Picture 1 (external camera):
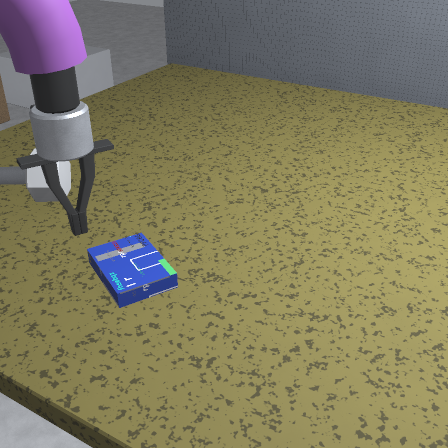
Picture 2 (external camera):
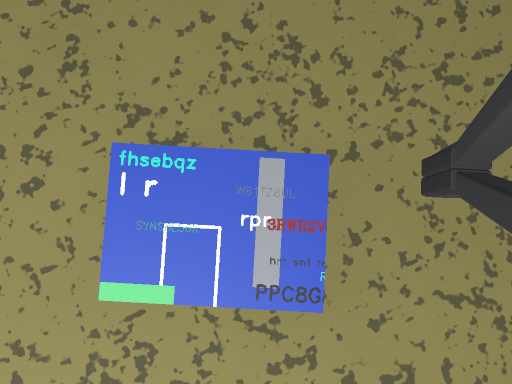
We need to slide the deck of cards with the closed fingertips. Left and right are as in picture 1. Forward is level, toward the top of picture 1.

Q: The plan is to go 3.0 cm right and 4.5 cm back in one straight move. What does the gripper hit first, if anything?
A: The deck of cards
